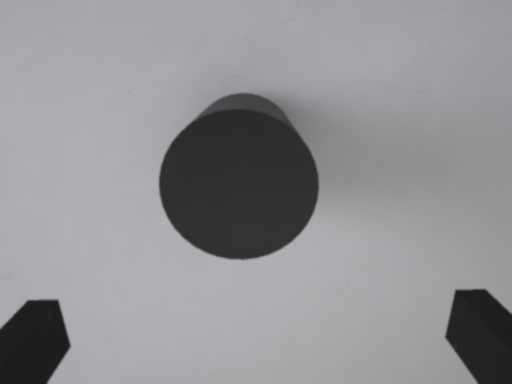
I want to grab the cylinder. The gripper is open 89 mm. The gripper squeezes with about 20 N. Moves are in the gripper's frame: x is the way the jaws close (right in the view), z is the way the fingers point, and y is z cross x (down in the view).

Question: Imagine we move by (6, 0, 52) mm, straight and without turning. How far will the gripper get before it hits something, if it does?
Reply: All the way
